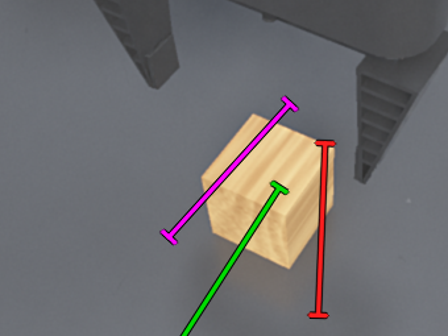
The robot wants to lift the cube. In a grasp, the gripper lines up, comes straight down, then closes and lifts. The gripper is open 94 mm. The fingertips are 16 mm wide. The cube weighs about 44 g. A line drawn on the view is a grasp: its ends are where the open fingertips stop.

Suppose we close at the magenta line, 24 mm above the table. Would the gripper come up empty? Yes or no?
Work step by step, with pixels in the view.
Open fingertips: (168, 237) and (289, 103)
Way in: clear.
The fingers overlap it by 18 mm from their tips.
Width at the pads: 41 mm
Once gripped, the pads press on it head-on.
Weight: about 44 g
Center of mass: (271, 191), 20 mm horizontally from the middle of where it's gripped
The pads can hold that.
Answer: No
